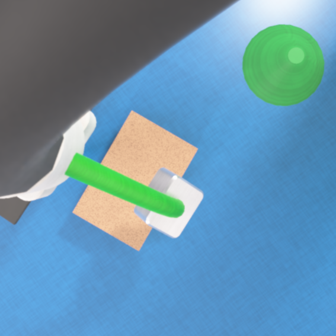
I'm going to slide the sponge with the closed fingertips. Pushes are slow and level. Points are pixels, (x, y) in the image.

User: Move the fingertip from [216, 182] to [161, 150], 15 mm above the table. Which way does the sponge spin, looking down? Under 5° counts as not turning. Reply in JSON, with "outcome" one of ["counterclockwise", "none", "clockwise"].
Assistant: {"outcome": "counterclockwise"}
